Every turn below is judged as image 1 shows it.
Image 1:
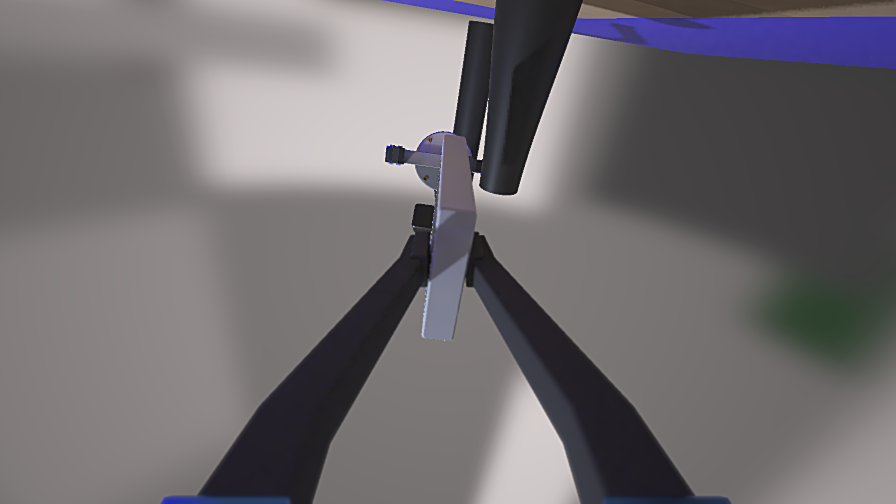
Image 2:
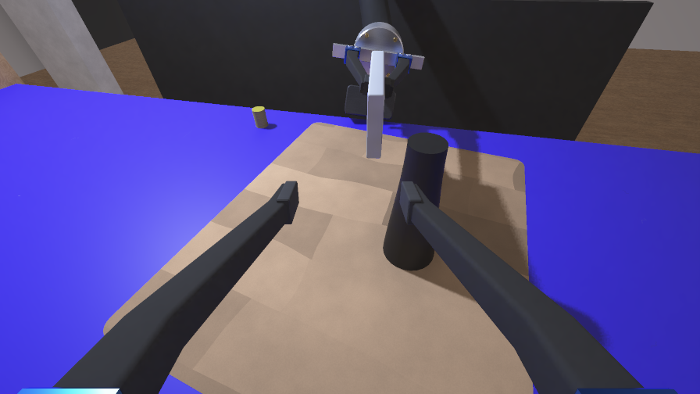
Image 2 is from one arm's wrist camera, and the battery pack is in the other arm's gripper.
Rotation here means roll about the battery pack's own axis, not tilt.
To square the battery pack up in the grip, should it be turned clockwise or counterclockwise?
counterclockwise
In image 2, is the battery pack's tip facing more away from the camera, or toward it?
toward
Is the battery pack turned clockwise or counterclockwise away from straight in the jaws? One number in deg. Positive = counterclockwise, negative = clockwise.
-8
